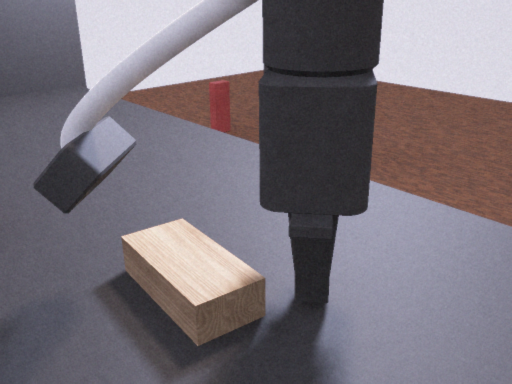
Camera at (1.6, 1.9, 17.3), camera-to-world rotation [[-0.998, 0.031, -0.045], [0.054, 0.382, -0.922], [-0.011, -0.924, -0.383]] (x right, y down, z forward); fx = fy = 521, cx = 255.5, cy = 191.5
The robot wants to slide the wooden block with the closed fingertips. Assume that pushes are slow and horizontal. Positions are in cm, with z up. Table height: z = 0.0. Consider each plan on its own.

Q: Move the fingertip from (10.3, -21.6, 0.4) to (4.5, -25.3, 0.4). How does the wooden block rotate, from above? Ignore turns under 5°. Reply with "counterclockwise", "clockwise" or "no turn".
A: clockwise

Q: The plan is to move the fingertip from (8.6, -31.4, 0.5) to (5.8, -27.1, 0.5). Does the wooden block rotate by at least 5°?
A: No

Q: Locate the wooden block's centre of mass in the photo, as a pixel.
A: (189, 273)
